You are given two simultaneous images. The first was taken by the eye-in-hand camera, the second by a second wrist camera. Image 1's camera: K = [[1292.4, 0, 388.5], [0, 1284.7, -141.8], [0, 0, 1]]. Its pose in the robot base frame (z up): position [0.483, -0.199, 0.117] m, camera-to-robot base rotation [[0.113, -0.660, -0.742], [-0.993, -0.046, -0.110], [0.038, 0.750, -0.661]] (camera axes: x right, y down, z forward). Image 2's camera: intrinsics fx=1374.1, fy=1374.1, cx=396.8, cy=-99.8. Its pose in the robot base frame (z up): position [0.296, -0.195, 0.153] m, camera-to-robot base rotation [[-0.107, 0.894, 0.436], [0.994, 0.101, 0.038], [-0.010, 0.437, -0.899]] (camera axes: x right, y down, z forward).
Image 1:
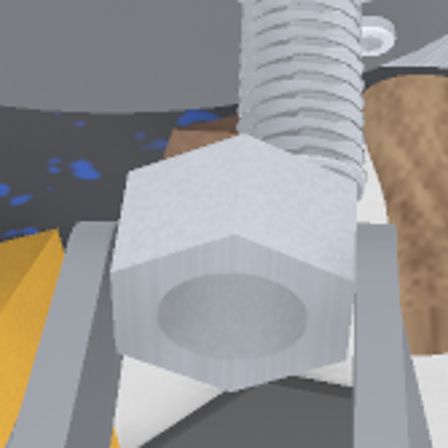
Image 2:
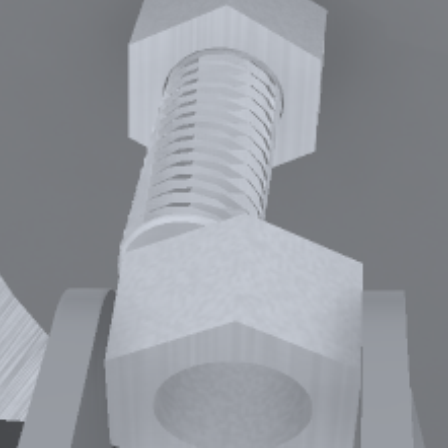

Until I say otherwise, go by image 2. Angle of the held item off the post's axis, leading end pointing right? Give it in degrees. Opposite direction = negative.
-3.6
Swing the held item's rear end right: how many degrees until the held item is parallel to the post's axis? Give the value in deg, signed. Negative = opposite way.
-3.6
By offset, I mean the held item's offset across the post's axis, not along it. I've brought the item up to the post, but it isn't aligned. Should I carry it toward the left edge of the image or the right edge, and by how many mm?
The left edge, 5 mm
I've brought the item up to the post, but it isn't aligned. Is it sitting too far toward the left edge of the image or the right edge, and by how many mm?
The right edge, 5 mm
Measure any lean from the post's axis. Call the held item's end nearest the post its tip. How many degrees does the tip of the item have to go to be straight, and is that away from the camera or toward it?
10.8°, away from the camera
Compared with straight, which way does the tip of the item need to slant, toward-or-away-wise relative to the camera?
Away from the camera
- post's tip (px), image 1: (300, 193)
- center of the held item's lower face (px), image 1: (242, 214)
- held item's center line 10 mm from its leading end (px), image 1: (232, 316)
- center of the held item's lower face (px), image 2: (242, 298)
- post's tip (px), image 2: (185, 273)
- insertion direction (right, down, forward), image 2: [0.01, -0.44, 0.90]
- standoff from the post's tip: 2 mm
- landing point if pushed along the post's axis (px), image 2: (245, 279)
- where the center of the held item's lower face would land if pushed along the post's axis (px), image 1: (243, 191)
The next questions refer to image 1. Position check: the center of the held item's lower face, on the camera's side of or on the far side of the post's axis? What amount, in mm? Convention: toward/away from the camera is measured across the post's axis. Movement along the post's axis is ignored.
0 mm
